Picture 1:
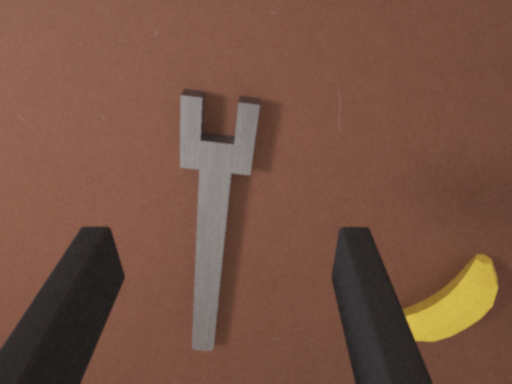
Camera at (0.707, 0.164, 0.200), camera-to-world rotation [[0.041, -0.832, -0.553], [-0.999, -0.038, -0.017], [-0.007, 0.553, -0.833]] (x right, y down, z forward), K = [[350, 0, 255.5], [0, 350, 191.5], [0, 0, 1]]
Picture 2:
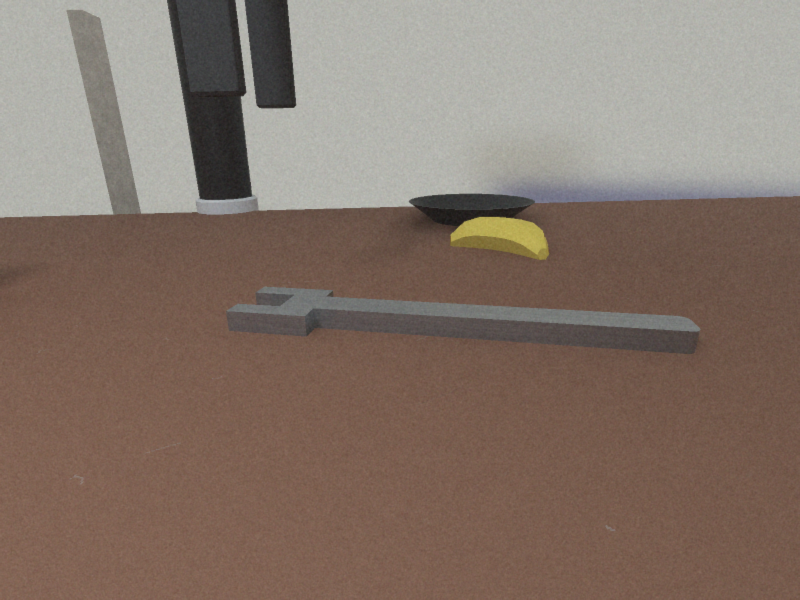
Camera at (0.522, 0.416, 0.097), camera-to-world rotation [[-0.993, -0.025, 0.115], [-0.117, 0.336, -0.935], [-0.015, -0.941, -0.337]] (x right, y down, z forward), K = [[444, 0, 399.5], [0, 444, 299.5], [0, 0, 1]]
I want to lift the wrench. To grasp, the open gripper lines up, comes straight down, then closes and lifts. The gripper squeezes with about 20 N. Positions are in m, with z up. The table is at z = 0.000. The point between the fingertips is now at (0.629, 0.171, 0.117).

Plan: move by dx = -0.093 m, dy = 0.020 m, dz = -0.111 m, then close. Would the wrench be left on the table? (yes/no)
no
